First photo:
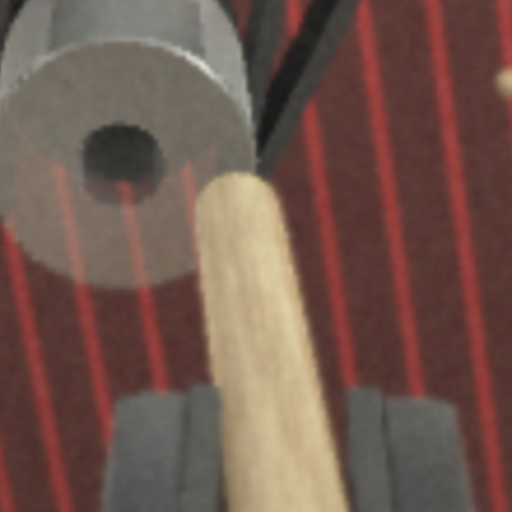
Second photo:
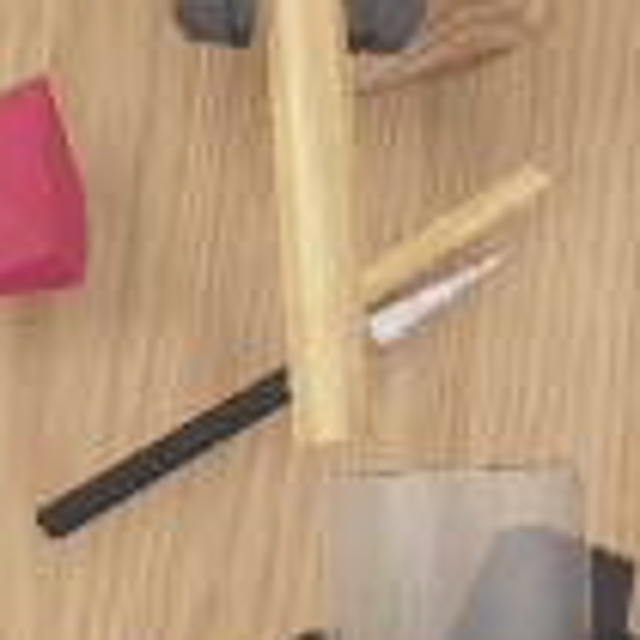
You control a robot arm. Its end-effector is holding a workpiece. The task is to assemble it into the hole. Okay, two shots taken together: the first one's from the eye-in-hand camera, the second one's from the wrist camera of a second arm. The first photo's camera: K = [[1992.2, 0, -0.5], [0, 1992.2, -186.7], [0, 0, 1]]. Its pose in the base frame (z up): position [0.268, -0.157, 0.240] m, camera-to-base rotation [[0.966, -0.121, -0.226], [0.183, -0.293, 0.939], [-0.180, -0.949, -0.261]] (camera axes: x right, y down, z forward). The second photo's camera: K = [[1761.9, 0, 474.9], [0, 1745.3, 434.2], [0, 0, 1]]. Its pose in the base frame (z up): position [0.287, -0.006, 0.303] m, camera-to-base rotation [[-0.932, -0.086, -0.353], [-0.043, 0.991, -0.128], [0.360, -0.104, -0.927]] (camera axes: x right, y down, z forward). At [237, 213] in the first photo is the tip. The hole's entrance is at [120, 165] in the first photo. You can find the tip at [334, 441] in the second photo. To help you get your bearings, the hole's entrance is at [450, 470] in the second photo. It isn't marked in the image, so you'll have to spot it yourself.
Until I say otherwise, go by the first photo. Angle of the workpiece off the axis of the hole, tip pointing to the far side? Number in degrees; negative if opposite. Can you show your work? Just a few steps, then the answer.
If it were straight, the workpiece would be seen about 25° from end-on
It's seen about 22° from end-on
Its back end leans 25 - 22 = 3° to the near side, so its tip points to the far side
Final answer: 3

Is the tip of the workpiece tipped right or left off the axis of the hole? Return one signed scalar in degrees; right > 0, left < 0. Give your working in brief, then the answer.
Tip at [237, 213]
30 mm back along its center line: [269, 405]
If it were straight, that would be at [261, 424]
The difference has a component of 8.6 px right
At about 16.82 px/mm, that's 8.6 / 16.82 = 0.5 mm
Its back end leans asin(0.5 / 30) = 1° that way, so its tip points left
Final answer: -1

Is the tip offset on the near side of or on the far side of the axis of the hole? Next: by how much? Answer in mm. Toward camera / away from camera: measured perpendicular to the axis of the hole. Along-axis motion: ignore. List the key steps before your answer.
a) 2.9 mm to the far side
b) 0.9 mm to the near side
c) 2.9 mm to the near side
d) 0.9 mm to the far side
The first photo: tip at [237, 213], hole at [120, 165]
The second photo: tip at [334, 441], hole at [450, 470]
Let g be the gap along the axis, d the offset away from the first photo's camera, and s the offset to the right in the first photo
s ≈ 8.6 mm
In the first photo it looks 3.2 mm out along the axis: 0.39 g + 0.92 d - 0.07 s = 3.2
In the second photo it looks 2.9 mm out along the axis: 1.0 g - 0.02 d = 2.9
Solving: g = 3.0 mm, d = 2.9 mm
Final answer: a
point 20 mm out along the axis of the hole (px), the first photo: [118, 286]
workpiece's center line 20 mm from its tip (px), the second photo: [317, 190]
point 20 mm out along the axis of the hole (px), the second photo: [435, 220]
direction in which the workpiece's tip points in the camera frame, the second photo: [0.06, 1.00, 0.01]
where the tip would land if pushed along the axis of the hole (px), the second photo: [336, 477]
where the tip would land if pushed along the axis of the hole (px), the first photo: [235, 197]

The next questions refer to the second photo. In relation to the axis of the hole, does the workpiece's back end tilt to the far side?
no

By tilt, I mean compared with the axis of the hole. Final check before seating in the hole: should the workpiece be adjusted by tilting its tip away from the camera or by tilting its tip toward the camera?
It should be adjusted by tilting its tip 3° toward the camera.
